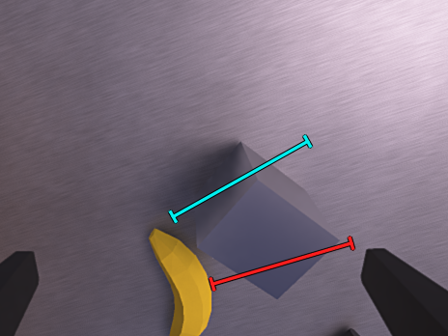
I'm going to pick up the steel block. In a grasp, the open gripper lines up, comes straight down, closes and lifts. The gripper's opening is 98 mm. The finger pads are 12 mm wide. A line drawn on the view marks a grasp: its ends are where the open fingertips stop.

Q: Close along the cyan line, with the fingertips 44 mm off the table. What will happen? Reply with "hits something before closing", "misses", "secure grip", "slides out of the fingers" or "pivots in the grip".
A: slides out of the fingers
